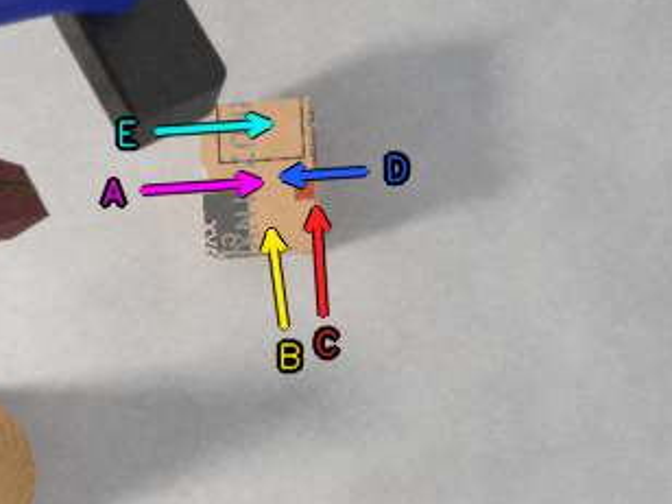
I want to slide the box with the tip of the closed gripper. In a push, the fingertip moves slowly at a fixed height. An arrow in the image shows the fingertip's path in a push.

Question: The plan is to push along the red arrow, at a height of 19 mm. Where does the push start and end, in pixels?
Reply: From (323, 314) to (316, 210)

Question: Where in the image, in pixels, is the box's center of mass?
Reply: (262, 181)

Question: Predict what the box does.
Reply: It slides, and turns counterclockwise by about 25° (seen from above).
